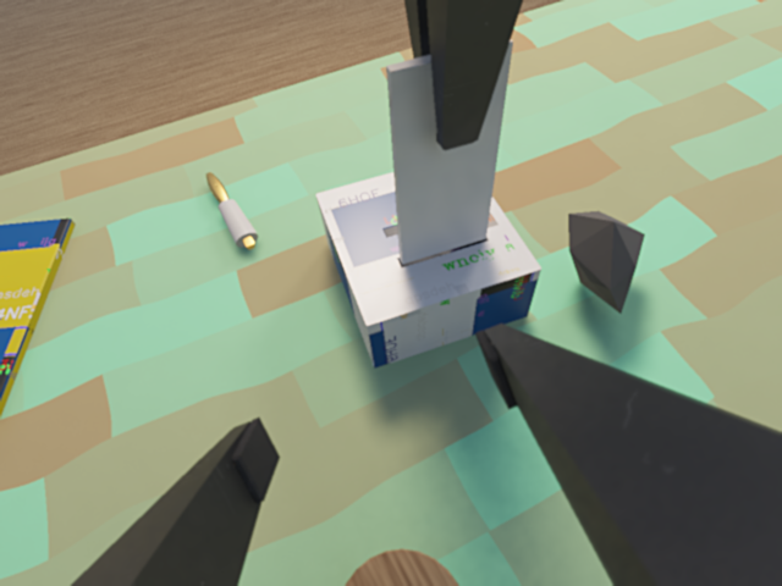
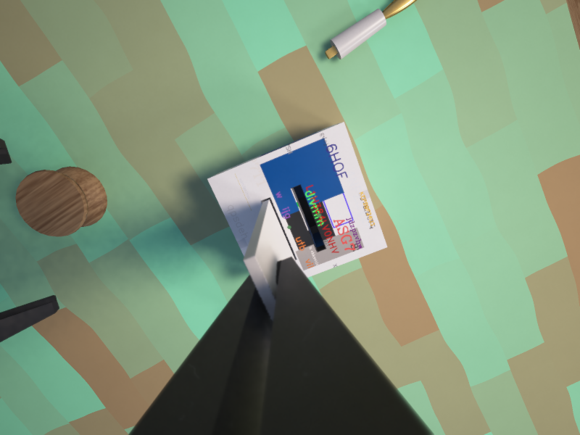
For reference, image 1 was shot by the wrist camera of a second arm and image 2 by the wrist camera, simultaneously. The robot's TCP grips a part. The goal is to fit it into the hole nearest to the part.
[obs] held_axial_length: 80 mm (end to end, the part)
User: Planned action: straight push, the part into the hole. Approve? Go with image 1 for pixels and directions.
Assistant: Yes. It's lined up and straight, so push it straight in.
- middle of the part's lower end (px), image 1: (443, 248)
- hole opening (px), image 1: (443, 249)
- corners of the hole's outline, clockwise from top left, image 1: (397, 258), (483, 231), (488, 240), (401, 267)
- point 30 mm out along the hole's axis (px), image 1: (445, 192)
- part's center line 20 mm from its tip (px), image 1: (444, 212)
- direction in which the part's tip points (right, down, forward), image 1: [0.05, 0.58, 0.81]
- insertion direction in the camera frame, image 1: [0.05, 0.58, 0.81]
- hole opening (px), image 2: (279, 231)
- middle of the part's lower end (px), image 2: (279, 231)
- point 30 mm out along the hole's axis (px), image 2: (278, 250)
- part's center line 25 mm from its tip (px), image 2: (278, 247)
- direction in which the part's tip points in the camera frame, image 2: [-0.02, -0.25, 0.97]
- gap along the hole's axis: 0.5 mm
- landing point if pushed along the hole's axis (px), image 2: (279, 231)
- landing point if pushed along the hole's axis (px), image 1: (443, 249)
